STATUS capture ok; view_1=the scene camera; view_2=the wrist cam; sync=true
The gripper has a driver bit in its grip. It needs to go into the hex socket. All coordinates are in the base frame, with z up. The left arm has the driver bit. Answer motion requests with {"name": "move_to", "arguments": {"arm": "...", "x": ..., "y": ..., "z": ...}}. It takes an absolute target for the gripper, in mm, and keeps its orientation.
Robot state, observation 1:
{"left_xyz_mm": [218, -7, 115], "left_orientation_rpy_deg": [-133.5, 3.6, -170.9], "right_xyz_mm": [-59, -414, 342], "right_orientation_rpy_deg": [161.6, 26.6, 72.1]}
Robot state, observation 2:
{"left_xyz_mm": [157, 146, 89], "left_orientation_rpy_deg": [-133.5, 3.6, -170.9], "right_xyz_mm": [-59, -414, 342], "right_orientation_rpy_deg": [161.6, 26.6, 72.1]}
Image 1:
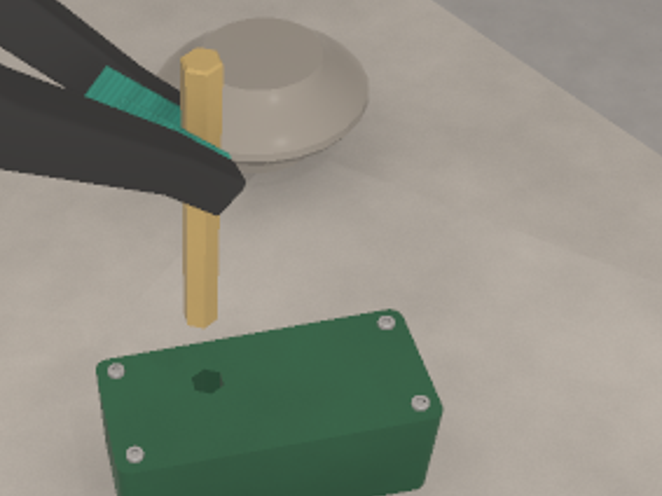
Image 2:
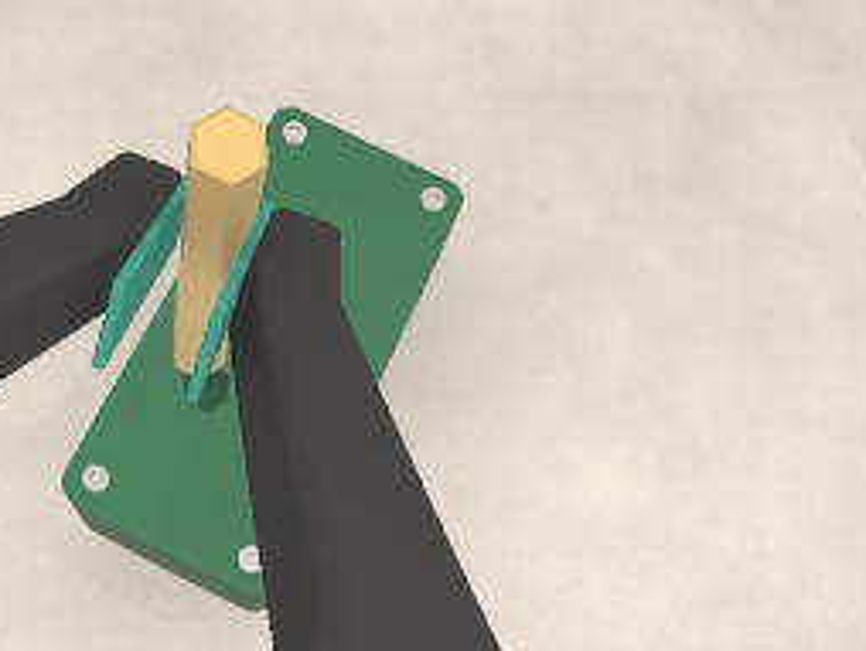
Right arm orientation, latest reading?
[161.6, 26.6, 72.1]
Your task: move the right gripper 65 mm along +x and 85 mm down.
{"name": "move_to", "arguments": {"arm": "right", "x": 6, "y": -414, "z": 257}}
